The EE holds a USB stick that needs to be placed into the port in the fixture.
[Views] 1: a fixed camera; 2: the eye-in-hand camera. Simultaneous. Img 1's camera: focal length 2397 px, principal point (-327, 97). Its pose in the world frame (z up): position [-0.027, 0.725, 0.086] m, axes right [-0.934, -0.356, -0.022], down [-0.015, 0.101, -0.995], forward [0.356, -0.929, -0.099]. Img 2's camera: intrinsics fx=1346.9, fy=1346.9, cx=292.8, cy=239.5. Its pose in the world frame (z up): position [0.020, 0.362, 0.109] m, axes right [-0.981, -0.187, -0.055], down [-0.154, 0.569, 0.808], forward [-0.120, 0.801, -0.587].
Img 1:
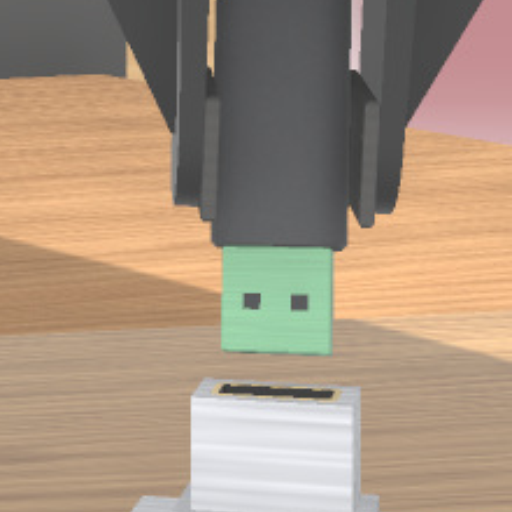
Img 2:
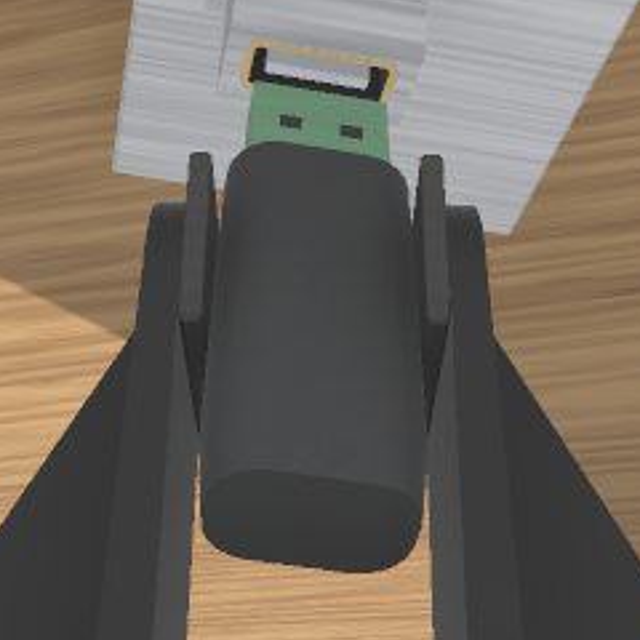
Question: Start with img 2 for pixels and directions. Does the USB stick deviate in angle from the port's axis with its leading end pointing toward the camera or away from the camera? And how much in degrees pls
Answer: Away, 15°

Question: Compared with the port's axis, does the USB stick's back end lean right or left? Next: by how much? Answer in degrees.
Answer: Right, 2°

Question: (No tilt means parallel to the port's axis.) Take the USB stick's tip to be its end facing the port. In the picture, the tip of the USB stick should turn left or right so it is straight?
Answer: right

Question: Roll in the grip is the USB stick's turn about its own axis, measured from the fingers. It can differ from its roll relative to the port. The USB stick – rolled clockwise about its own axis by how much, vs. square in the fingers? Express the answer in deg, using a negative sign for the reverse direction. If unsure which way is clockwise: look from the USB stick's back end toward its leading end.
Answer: 11
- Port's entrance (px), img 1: (276, 391)
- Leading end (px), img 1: (276, 353)
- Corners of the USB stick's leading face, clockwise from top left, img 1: (220, 350), (329, 354), (333, 356), (225, 352)
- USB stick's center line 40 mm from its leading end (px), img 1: (283, 6)
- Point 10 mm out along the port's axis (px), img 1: (276, 304)
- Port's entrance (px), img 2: (318, 75)
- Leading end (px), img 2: (316, 111)
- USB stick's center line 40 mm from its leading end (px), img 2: (312, 447)
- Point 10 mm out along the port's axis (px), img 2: (313, 160)
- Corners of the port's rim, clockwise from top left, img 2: (256, 45), (391, 69), (378, 104), (247, 82)
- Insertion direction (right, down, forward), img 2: [0.06, -0.81, 0.59]
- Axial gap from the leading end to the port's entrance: 4.4 mm
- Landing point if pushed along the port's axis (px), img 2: (318, 75)
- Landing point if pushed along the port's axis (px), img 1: (276, 391)

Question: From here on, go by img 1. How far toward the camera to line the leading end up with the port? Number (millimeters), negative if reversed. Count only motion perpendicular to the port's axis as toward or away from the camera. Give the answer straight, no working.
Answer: 0.1
